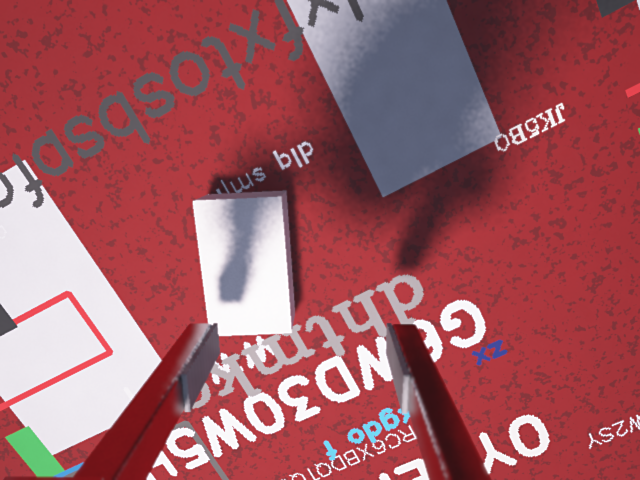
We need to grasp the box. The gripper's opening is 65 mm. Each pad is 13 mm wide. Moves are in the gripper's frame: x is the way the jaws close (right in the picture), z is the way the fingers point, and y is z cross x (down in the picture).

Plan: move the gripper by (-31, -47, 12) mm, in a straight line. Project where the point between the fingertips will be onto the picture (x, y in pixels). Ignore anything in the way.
(223, 214)

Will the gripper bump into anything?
No

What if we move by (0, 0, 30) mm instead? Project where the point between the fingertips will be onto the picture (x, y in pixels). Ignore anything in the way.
(306, 307)

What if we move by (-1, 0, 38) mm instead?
(305, 299)

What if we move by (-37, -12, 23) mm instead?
(220, 288)

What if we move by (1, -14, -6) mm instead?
(302, 311)

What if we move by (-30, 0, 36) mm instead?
(243, 301)

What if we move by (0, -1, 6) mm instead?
(303, 328)
